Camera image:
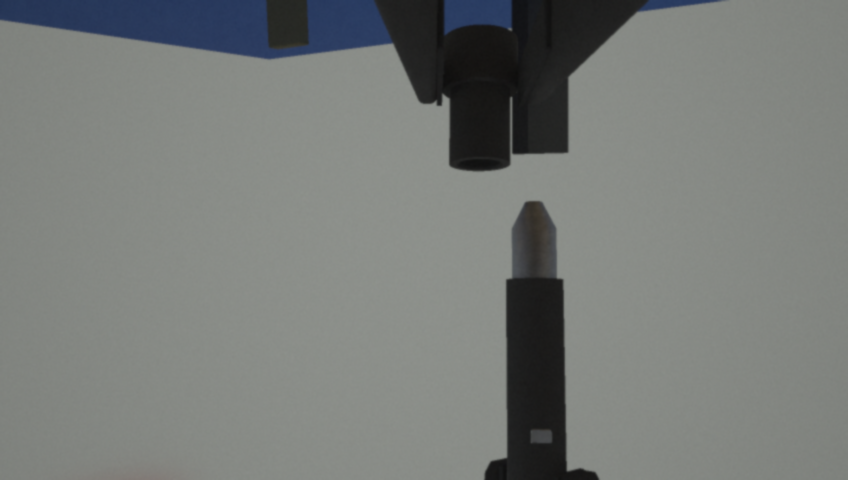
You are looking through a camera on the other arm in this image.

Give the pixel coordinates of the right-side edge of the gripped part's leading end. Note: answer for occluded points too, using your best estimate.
[542, 202]
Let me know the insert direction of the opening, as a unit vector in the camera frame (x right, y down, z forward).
[0.01, -0.99, 0.12]
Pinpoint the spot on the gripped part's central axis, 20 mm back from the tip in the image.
[534, 317]
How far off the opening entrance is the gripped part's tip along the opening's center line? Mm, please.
9.2 mm
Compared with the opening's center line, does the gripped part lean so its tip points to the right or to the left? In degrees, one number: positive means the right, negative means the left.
0
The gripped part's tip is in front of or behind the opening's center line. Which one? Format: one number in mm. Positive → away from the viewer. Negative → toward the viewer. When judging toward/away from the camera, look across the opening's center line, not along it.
-9.5
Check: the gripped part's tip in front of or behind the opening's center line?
in front
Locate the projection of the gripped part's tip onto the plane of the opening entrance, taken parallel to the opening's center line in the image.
[533, 150]
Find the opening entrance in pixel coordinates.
[479, 164]
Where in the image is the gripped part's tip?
[533, 202]
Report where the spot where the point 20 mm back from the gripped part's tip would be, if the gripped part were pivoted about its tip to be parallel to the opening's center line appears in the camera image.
[534, 317]
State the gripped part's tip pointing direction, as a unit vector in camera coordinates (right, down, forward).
[0.01, -0.99, 0.13]
